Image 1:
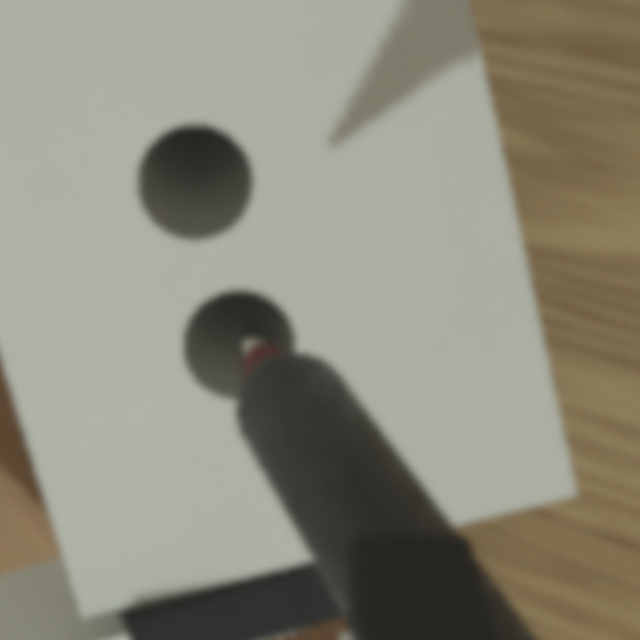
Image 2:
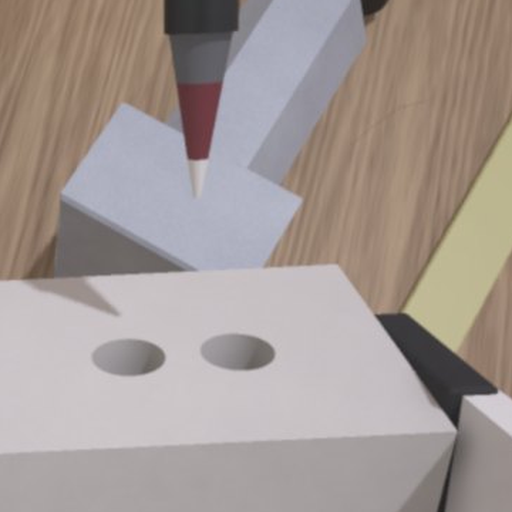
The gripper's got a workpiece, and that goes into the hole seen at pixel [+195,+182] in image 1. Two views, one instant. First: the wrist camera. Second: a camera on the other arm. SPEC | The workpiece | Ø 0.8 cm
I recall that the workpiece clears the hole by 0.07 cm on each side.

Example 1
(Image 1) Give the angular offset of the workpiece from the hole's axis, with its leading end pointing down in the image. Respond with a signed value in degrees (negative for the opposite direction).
2.3
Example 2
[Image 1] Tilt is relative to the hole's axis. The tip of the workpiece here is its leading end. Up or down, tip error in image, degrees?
Down 2.3°
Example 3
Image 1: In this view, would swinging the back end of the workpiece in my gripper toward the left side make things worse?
No
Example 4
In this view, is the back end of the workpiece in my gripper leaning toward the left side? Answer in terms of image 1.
No
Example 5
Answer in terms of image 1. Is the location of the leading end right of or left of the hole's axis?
right
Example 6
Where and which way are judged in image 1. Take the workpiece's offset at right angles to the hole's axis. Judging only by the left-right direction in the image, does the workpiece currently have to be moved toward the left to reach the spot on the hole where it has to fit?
Yes
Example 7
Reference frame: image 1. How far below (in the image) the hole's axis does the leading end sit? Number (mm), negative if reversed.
7.2
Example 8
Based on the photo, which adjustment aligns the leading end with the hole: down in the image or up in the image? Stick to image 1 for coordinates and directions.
up
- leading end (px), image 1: [250, 343]
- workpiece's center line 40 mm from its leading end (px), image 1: [358, 509]
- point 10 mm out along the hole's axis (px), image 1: [194, 214]
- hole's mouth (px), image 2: [128, 356]
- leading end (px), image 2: [196, 197]
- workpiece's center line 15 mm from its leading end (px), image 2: [200, 60]
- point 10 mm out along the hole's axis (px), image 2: [129, 285]
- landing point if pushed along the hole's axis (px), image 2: [189, 345]
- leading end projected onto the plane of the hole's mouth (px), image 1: [247, 271]
